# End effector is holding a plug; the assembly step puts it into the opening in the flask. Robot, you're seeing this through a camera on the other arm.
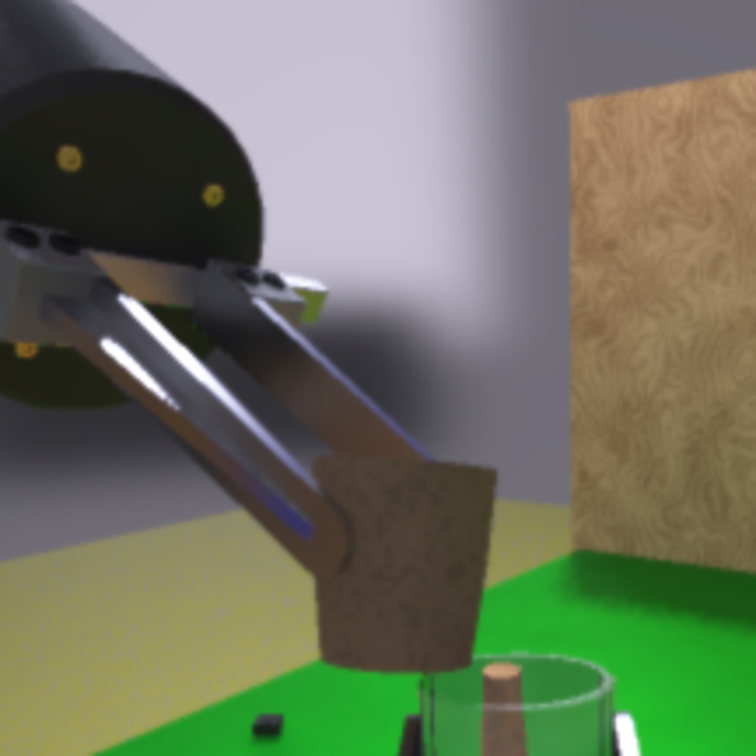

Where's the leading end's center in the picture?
(396, 660)

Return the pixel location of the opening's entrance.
(516, 678)

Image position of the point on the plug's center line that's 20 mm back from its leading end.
(401, 556)

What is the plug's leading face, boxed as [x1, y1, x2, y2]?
[320, 649, 470, 673]

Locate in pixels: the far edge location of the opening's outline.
(511, 655)

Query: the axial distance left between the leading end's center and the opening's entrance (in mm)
3.4

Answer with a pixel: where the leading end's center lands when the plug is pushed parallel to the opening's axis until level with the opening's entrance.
(397, 677)

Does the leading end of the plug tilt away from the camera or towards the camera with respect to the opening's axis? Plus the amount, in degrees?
6° towards

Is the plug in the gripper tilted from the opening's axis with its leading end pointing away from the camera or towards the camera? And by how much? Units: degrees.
6° towards

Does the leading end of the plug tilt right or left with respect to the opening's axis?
Left

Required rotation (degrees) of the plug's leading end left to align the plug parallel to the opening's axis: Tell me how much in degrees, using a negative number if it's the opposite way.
-4

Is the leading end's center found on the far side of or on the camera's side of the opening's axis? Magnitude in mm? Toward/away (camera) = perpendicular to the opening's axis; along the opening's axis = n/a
Can't tell exactly from this view: probably between 5.0 mm to the camera's side and 5.0 mm to the far side. A closer look or another angle would help.

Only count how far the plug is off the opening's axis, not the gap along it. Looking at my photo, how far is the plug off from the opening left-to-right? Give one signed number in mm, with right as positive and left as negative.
-23.0 mm

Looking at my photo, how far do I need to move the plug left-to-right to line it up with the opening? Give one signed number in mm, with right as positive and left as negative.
+23.0 mm
